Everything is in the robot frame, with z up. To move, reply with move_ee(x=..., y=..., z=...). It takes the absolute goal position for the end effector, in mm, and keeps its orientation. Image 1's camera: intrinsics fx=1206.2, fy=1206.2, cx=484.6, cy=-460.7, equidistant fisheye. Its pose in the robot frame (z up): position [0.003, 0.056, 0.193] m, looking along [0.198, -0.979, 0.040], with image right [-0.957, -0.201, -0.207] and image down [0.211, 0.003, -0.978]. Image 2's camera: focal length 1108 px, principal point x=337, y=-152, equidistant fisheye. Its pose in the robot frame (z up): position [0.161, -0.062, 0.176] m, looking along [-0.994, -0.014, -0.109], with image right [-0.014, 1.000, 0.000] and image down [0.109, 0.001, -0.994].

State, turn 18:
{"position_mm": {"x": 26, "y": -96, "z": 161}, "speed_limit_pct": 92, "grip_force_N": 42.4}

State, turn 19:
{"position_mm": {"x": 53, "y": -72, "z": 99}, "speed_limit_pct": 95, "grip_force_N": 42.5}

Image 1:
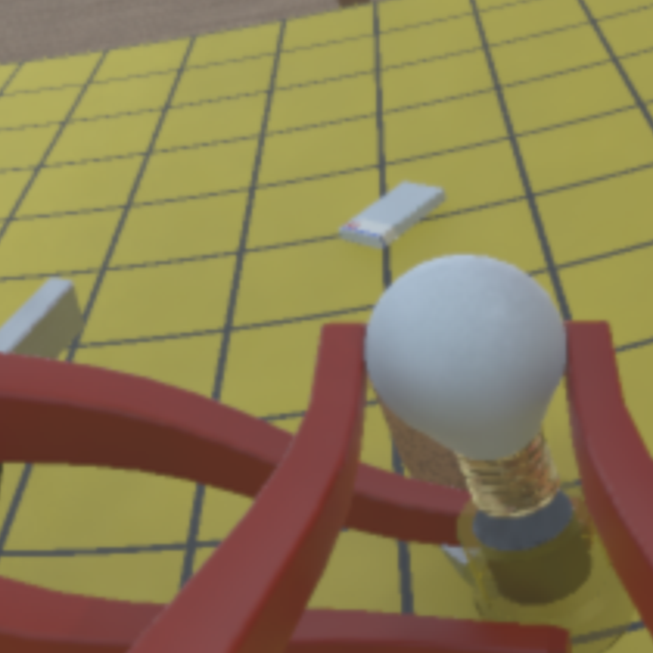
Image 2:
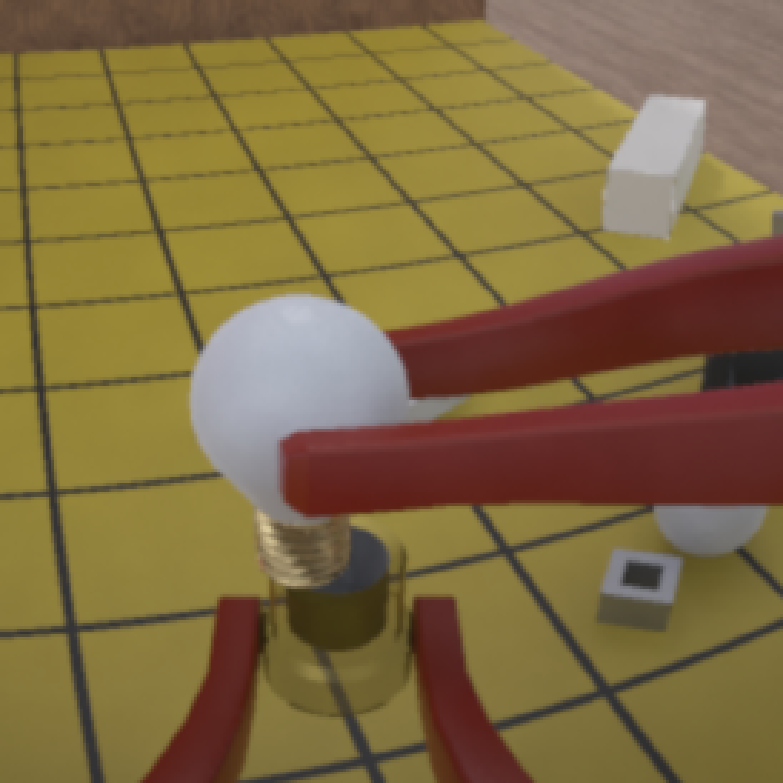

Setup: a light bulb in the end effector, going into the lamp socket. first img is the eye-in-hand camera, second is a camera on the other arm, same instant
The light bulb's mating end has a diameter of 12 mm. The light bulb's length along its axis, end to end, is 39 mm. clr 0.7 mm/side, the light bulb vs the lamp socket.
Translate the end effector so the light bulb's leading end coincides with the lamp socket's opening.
move_ee(x=52, y=-68, z=98)
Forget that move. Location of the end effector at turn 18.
{"x": 26, "y": -96, "z": 161}
